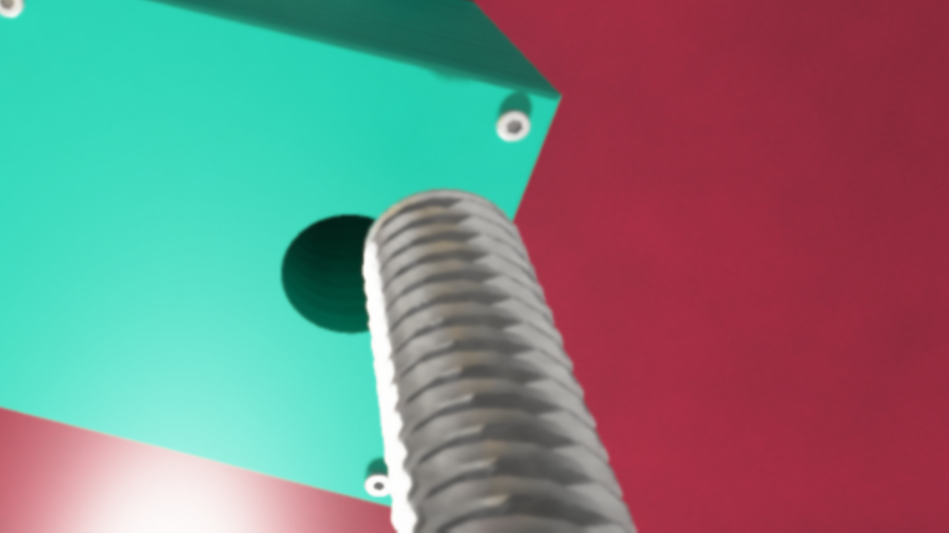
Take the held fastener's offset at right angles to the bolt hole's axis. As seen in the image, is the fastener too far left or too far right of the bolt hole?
Too far right
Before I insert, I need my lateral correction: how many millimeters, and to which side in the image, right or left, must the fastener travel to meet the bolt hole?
13.1 mm, left
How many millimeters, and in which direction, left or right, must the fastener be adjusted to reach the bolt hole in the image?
13.1 mm, left
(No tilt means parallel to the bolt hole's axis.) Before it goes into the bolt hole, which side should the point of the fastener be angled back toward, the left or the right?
It should be angled back toward the left.
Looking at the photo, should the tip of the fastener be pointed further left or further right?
It should be pointed further left.
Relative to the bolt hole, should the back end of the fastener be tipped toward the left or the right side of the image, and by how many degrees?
Toward the right side, 3.0 degrees
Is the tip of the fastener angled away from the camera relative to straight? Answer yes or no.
no
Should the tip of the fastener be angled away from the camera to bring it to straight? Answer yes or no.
yes
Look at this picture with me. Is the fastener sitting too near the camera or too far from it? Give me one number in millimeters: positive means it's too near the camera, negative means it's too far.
+11.0 mm
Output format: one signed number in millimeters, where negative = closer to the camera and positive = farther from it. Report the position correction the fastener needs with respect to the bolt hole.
11.0
